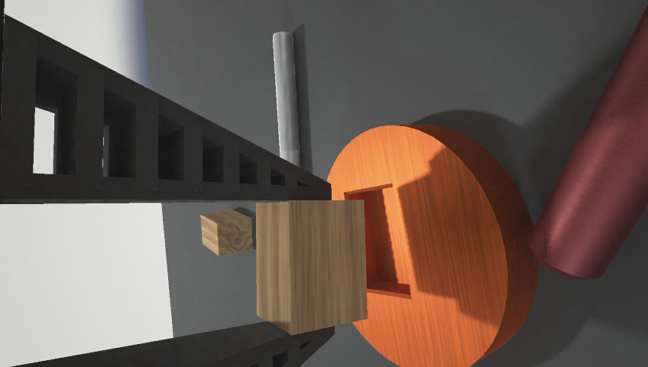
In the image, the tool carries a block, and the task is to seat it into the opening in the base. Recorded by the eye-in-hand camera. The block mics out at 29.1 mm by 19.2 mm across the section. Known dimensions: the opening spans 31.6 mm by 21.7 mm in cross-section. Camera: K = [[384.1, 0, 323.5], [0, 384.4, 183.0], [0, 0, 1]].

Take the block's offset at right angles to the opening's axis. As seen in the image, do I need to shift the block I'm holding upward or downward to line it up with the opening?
upward
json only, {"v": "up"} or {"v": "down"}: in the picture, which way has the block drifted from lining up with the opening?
{"v": "down"}
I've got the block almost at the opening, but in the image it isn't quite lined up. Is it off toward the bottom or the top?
bottom
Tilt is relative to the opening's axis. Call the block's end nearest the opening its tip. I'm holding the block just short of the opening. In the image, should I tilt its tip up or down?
Up
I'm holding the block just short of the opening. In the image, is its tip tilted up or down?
Down
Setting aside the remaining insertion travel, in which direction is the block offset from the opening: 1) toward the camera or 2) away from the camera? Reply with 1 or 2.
1
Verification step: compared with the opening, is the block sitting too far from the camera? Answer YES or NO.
NO
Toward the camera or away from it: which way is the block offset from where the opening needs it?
Toward
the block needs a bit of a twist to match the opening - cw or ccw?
ccw
